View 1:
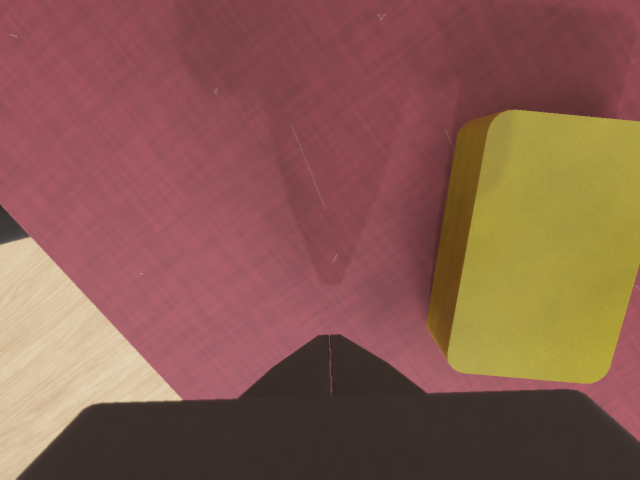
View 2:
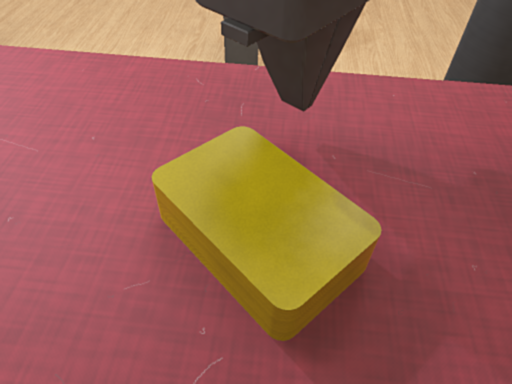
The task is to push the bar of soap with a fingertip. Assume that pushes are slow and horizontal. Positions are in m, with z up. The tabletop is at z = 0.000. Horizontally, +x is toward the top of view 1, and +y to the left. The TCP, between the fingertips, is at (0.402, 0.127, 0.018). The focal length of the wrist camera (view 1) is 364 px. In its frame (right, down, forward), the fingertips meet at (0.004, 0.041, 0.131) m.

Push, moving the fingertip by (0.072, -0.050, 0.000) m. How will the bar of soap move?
It slides, and turns clockwise by about 15° (seen from above).

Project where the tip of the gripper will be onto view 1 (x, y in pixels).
(488, 145)
